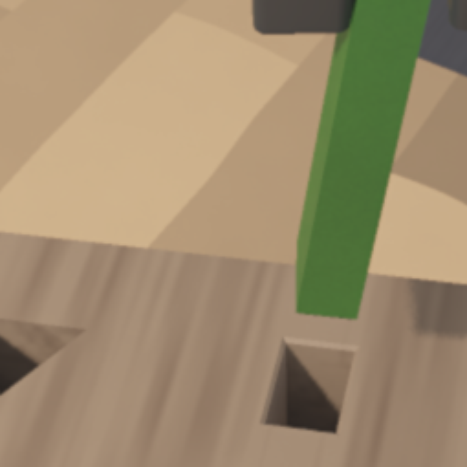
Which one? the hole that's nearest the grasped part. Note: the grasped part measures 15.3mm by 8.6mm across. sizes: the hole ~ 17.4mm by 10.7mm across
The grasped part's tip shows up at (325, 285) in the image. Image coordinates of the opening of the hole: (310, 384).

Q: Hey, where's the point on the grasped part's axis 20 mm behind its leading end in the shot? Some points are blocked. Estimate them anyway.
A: (348, 175)

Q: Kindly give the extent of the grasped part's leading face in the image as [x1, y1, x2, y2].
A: [301, 252, 349, 319]

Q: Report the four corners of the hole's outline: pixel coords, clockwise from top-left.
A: (285, 339), (354, 348), (336, 431), (264, 421)

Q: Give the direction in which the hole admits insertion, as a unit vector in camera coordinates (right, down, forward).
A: [0.10, 0.70, 0.71]

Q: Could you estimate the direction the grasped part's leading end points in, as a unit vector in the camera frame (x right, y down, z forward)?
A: [-0.05, 0.72, 0.69]

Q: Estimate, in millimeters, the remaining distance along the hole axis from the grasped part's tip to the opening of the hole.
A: 21 mm

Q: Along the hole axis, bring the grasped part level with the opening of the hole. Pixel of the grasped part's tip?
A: (323, 386)

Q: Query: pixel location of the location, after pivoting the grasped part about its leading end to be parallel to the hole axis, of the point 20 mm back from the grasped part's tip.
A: (326, 178)

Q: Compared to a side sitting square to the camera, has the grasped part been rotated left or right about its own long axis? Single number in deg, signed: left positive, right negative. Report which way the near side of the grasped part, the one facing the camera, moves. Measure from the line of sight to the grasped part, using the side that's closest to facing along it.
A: -8

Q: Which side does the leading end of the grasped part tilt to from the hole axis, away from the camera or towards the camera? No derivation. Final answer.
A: Towards

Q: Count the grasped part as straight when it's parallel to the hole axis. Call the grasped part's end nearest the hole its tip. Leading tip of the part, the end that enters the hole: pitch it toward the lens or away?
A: Away

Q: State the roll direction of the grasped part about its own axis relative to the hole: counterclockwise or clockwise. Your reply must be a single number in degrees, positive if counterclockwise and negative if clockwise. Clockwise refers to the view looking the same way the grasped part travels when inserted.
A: 10

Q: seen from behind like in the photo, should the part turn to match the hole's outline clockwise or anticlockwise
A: clockwise

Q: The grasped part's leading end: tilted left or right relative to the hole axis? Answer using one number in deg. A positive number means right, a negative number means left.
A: -8

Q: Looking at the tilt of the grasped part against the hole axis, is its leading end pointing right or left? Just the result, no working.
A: Left
